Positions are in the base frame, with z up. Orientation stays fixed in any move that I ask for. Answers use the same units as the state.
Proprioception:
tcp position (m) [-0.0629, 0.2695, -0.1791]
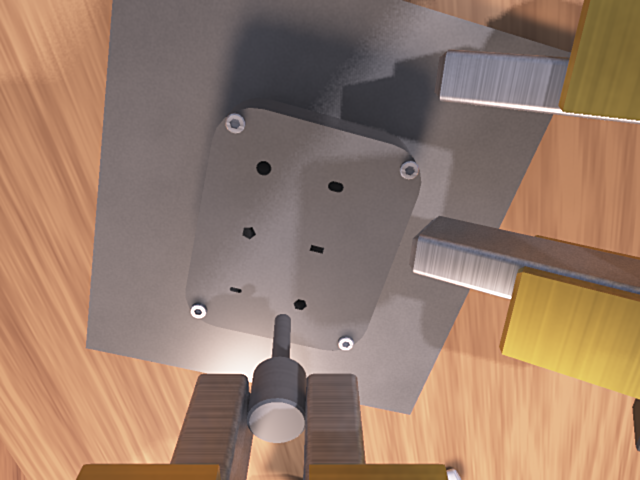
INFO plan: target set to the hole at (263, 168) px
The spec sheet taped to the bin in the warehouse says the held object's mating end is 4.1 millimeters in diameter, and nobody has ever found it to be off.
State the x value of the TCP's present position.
-0.0629
